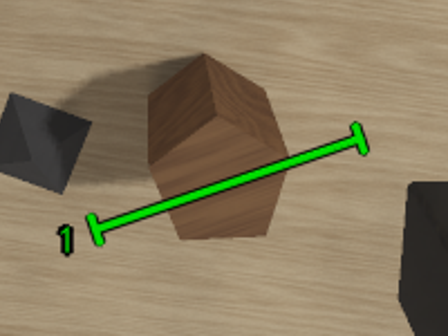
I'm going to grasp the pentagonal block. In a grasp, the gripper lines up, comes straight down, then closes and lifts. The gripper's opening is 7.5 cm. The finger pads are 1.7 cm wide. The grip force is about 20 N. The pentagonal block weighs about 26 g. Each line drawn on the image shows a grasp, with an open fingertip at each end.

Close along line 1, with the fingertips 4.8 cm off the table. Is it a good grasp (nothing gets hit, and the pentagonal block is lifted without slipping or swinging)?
No
